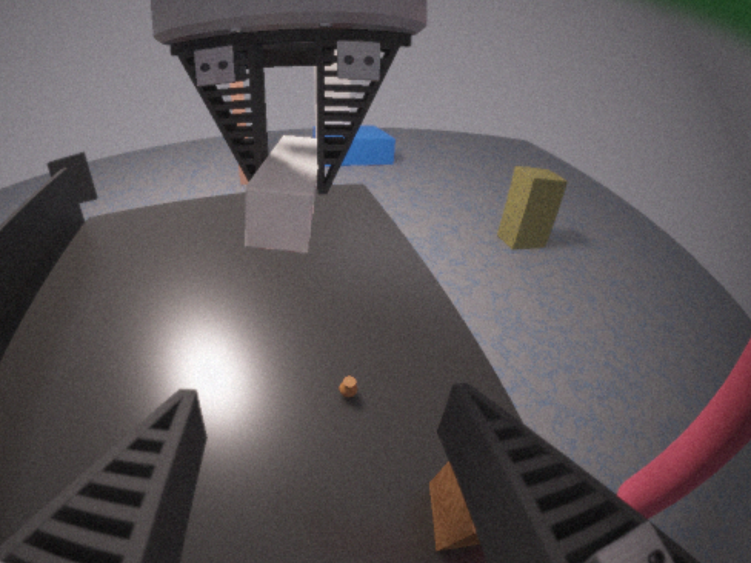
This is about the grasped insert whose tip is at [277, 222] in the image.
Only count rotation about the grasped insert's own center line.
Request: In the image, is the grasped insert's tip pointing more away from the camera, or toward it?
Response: toward
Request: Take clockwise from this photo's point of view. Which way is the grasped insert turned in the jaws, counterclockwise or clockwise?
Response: clockwise
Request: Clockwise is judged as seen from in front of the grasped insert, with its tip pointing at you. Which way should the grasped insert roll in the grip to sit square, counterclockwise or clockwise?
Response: counterclockwise
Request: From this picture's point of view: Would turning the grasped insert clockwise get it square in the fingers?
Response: no
